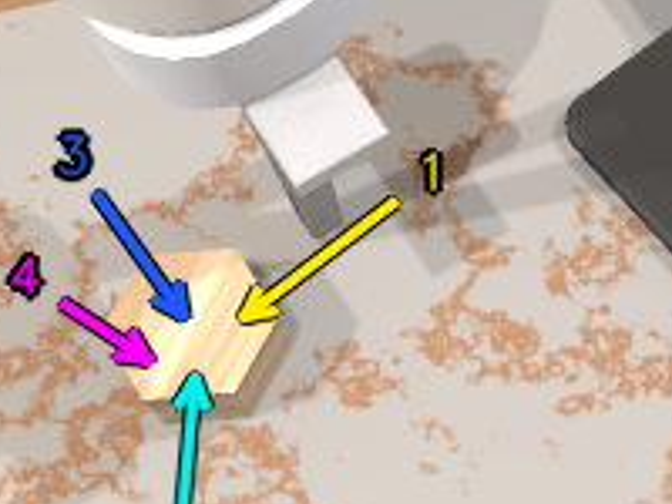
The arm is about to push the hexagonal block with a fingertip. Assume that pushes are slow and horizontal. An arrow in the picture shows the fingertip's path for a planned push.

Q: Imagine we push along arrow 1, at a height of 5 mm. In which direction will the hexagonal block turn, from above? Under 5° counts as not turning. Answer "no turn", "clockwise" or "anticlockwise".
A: no turn
